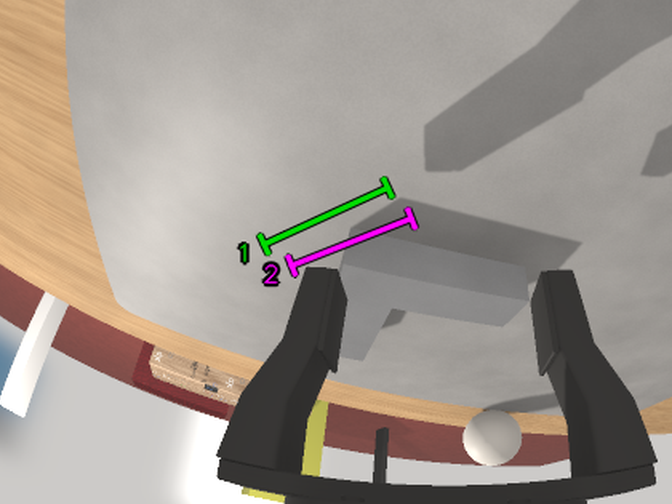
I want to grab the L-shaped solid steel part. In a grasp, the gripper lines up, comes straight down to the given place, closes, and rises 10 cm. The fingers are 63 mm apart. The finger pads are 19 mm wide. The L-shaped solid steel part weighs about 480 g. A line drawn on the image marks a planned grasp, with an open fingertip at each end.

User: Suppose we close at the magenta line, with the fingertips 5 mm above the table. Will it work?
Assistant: No
